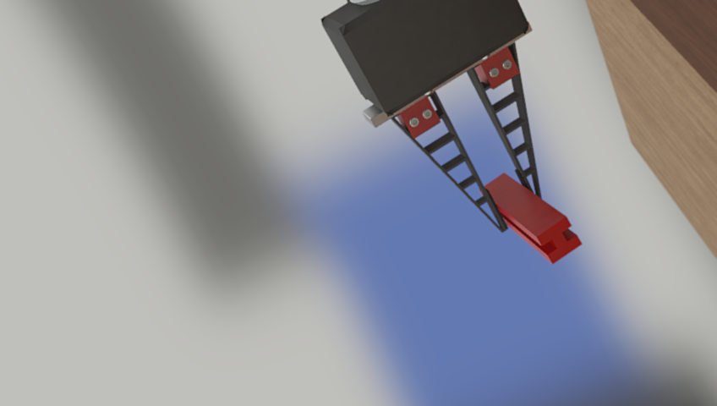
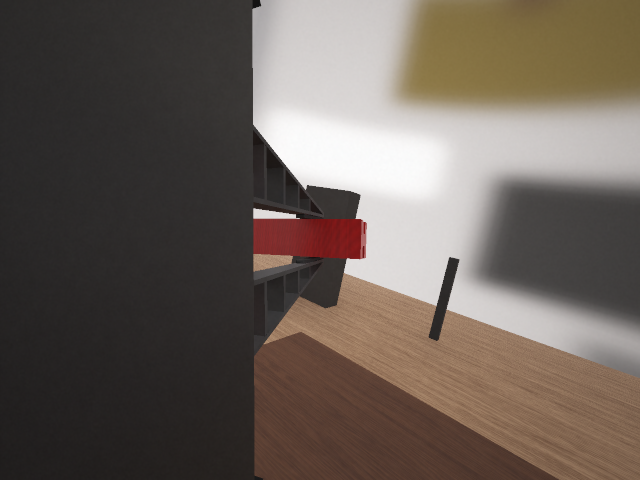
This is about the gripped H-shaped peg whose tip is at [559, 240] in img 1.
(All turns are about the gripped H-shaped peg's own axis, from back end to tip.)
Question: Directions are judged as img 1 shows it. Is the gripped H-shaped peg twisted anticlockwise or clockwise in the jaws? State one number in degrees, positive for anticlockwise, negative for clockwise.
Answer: 3
